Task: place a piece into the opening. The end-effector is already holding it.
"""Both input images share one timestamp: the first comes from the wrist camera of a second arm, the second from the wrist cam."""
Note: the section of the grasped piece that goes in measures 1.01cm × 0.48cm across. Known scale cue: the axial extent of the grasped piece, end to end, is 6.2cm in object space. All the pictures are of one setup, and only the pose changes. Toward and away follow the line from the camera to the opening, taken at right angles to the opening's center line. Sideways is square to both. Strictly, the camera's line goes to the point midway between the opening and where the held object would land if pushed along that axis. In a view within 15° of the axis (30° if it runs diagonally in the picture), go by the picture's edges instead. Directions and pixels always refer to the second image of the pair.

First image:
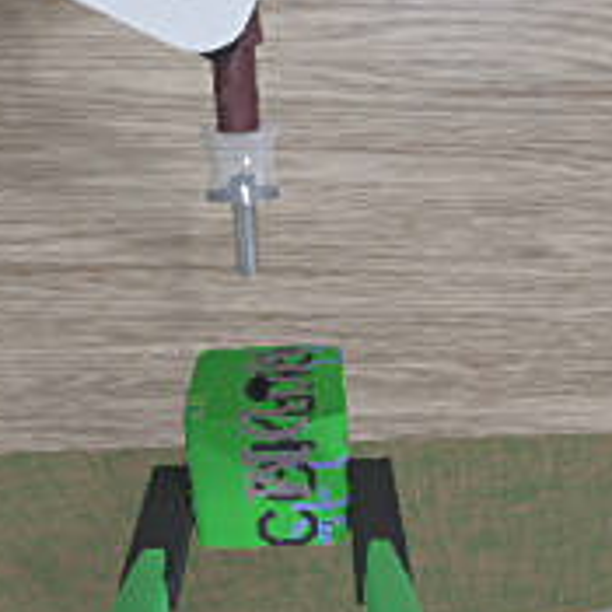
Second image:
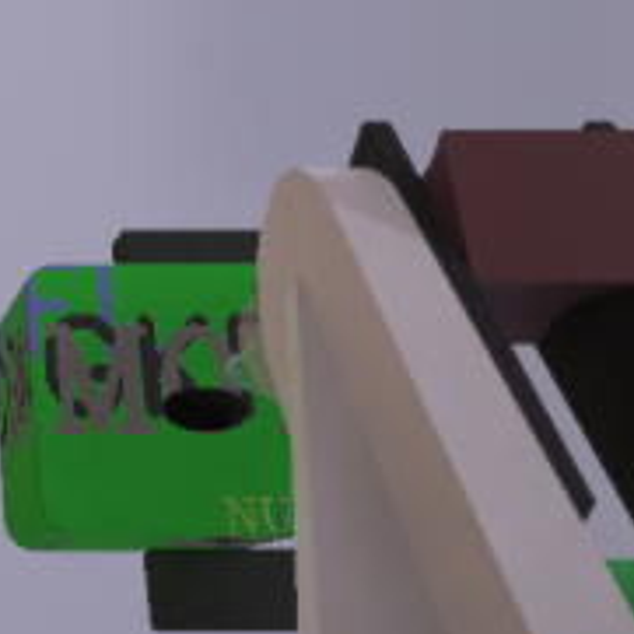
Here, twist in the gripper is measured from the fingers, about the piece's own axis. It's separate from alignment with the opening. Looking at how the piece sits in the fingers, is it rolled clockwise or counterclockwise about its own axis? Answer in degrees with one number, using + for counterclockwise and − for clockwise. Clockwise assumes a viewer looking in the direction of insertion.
0

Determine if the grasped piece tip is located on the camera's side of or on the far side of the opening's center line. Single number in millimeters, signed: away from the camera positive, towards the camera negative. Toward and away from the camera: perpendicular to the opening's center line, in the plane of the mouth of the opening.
0.0

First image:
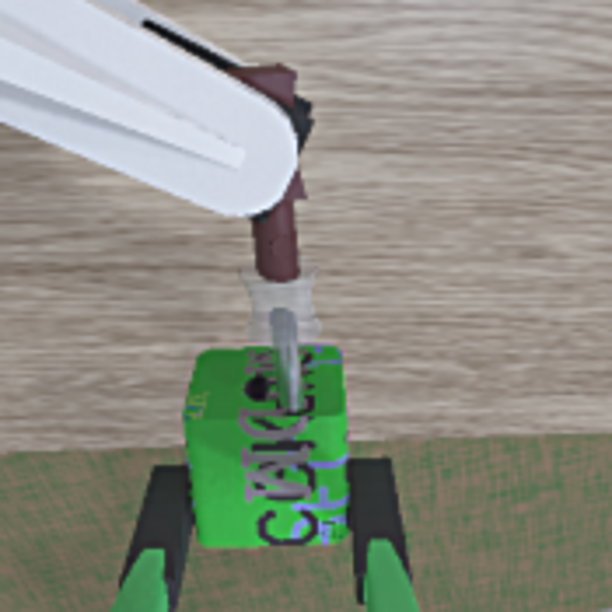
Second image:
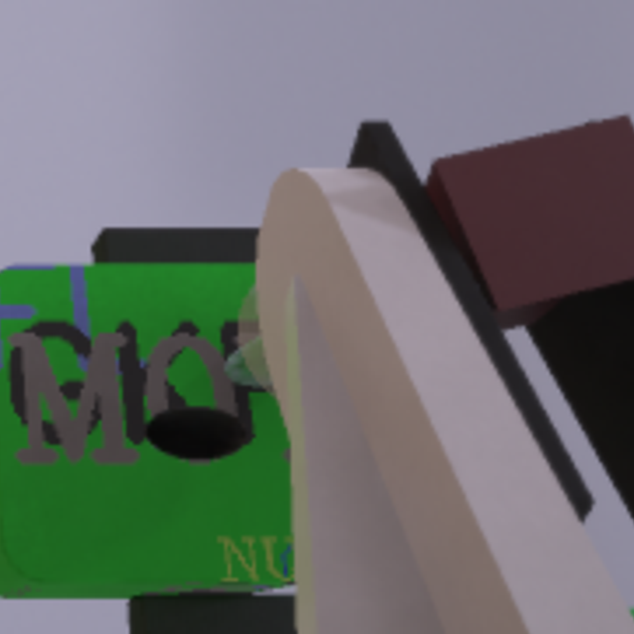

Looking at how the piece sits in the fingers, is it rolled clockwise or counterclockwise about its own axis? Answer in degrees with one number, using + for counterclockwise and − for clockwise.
13

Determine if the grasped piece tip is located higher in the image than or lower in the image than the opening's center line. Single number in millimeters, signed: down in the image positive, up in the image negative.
-7.1

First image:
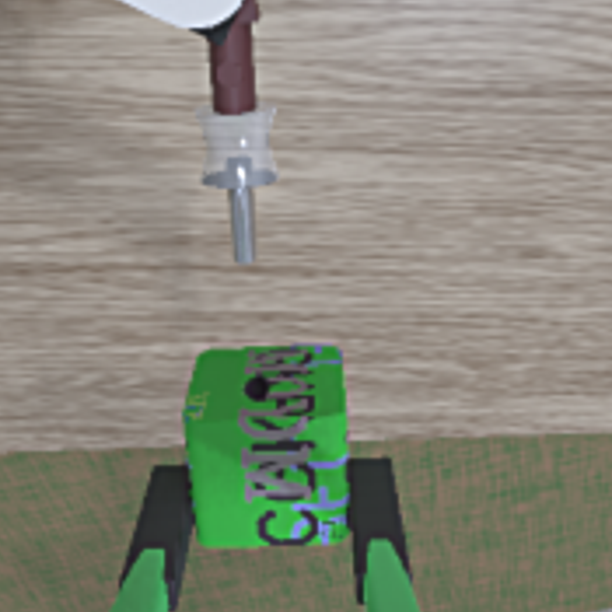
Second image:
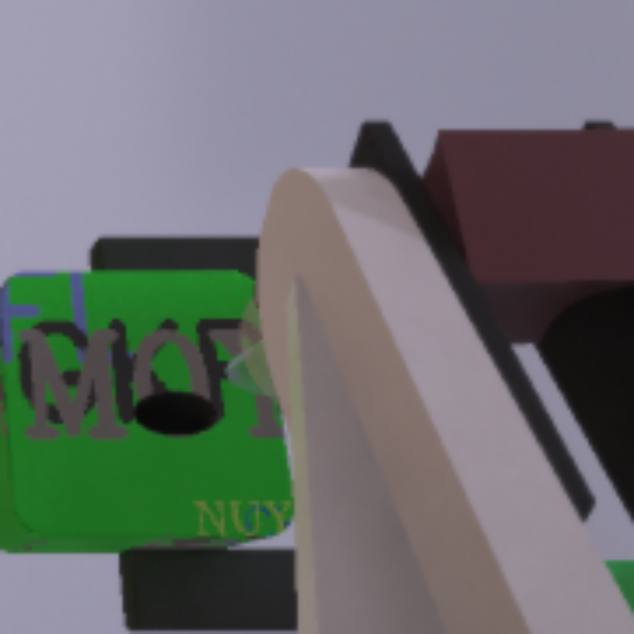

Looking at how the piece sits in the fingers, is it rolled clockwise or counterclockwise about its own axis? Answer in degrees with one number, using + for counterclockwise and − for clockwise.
1

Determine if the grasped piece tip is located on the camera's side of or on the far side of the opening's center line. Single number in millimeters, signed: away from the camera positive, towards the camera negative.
2.5

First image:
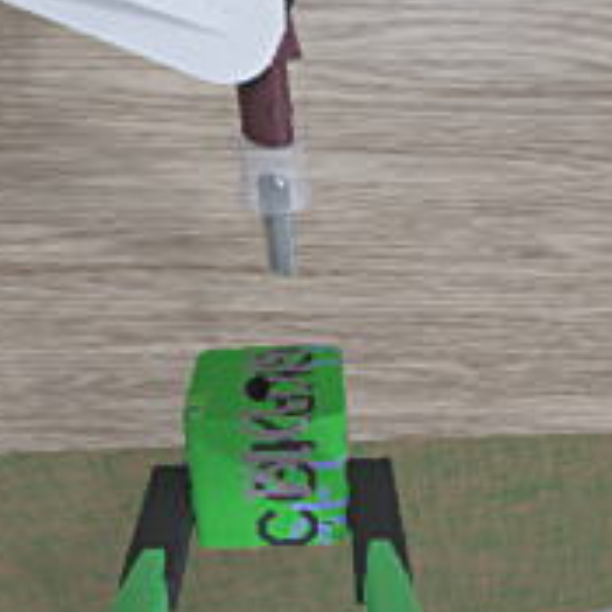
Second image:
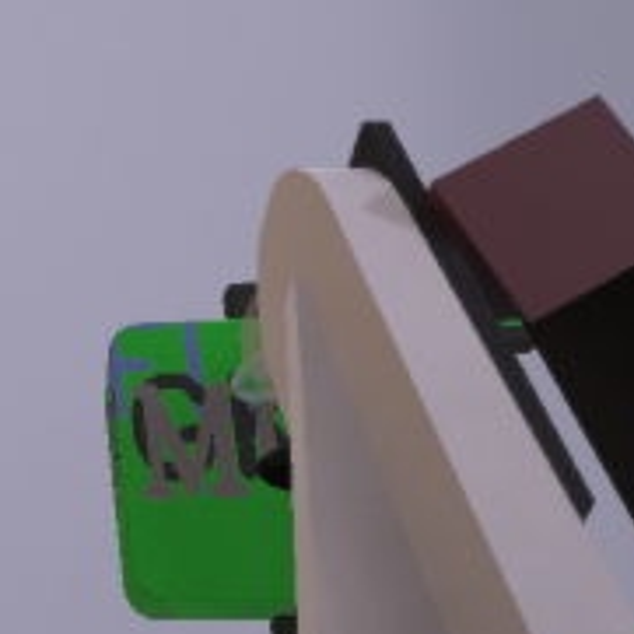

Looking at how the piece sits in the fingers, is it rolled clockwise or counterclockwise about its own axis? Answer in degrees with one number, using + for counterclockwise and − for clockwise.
26

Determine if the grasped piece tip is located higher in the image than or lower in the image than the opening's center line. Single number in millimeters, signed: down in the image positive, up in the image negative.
-6.2

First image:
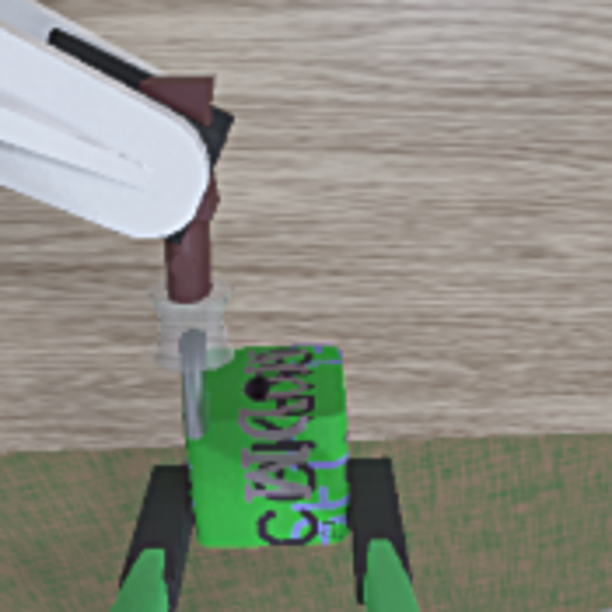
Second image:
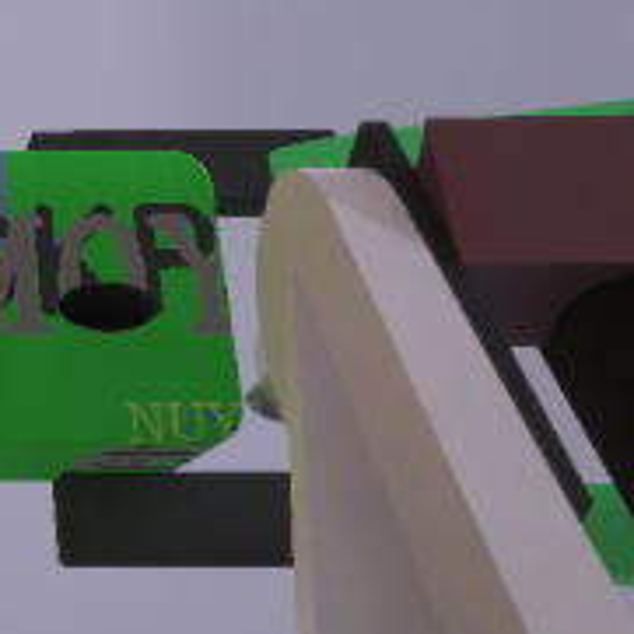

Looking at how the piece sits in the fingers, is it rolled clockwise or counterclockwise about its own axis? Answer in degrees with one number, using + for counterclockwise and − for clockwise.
0

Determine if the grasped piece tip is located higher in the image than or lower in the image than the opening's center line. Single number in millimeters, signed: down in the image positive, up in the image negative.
10.3

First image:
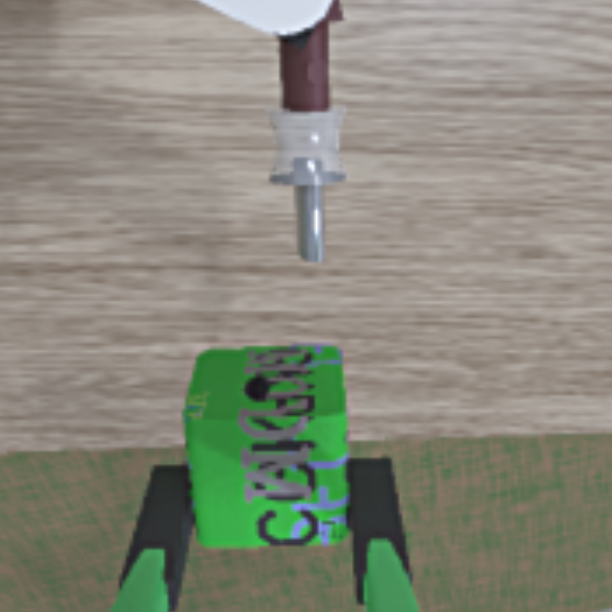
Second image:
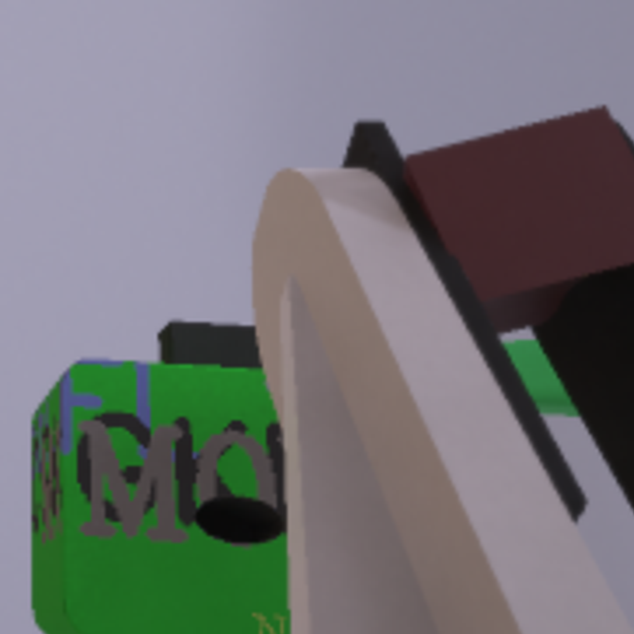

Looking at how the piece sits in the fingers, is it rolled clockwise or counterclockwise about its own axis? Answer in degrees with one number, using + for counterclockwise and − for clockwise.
13

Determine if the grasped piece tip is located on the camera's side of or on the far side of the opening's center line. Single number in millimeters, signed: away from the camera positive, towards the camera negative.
6.5
